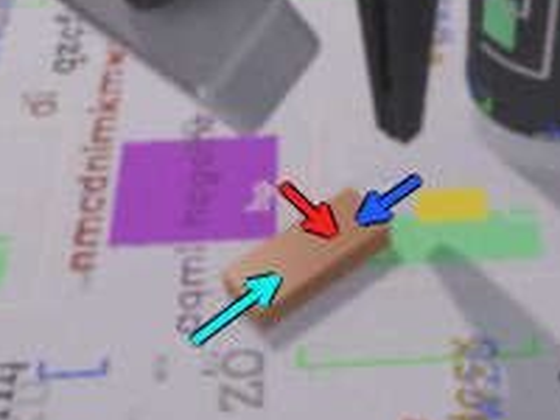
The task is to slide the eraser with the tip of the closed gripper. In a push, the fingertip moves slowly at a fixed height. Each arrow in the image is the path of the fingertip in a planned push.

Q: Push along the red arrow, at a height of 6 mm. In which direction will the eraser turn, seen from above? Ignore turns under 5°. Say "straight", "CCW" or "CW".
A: CW
